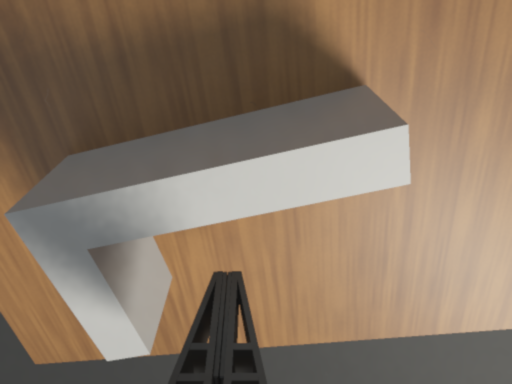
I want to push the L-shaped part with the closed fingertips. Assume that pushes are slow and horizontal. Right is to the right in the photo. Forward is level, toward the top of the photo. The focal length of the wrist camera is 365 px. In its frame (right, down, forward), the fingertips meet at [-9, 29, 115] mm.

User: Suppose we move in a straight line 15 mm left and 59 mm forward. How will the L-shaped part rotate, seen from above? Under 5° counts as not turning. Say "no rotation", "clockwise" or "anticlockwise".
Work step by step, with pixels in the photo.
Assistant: The push goes from [228, 284] to [154, 96].
In the photo, it goes mostly up.
The center of mass is at [178, 203]. Projected to the push's height, it's at [176, 208].
The push's line passes right of the center of mass.
Pushing up, right of the center of mass, turns it counterclockwise.
Answer: anticlockwise
